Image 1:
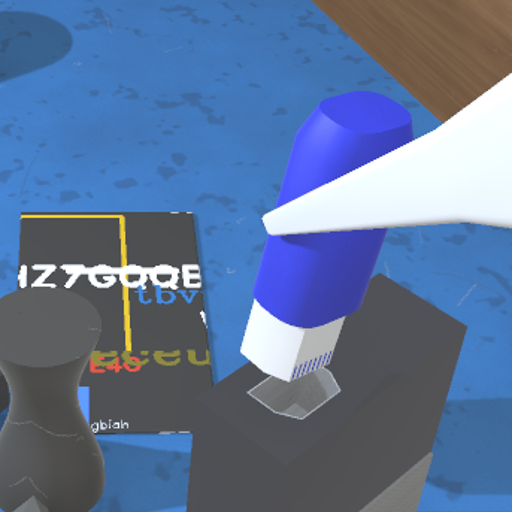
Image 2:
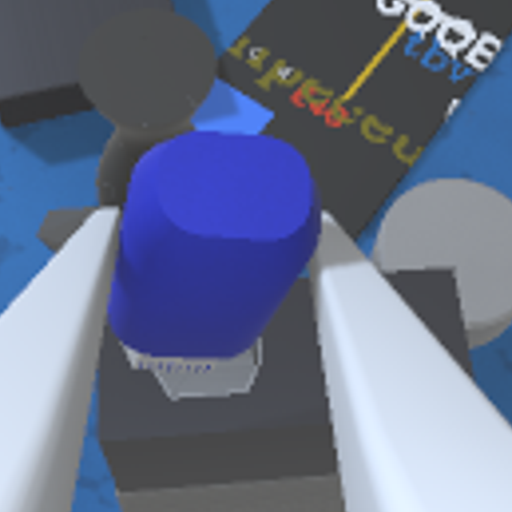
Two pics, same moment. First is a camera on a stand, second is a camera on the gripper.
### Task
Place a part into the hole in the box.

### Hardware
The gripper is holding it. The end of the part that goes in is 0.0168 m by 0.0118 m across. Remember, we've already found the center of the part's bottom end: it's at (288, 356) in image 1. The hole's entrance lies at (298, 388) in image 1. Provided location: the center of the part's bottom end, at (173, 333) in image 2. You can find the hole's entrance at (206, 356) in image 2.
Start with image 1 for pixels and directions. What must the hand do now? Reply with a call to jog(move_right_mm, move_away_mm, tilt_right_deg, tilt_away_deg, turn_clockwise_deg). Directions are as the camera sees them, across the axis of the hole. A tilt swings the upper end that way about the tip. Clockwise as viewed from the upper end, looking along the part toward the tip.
jog(3.0, 4.0, -7, -6, -5)
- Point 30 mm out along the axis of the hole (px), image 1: (316, 279)
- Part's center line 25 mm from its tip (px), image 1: (320, 256)
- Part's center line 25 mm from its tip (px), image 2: (196, 279)
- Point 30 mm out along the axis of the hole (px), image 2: (205, 291)
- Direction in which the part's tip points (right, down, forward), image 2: [-0.17, 0.42, 0.89]
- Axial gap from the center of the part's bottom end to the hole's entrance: 12.4 mm
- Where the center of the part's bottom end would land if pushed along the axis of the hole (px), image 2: (175, 358)
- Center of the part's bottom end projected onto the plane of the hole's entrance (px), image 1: (282, 399)
